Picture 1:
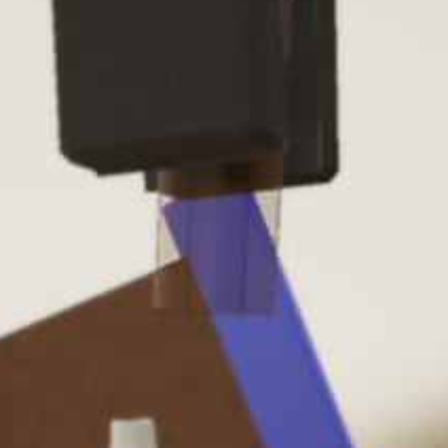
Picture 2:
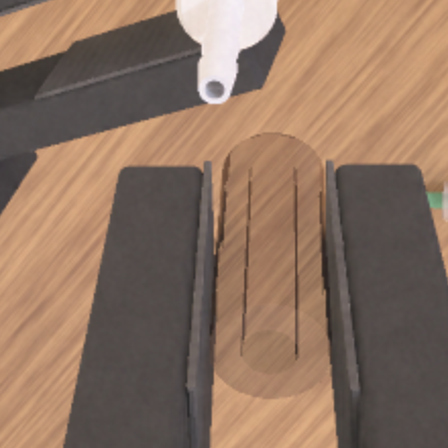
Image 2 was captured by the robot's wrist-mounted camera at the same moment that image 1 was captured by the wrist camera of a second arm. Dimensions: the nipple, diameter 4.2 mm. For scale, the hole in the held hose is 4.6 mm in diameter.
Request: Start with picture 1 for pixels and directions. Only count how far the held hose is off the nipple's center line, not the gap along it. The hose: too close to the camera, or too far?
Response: Too far
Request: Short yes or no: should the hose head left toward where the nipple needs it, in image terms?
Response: Yes
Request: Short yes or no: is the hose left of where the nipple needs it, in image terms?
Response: No
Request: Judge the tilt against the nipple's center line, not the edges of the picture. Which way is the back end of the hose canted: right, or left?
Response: It's canted right.
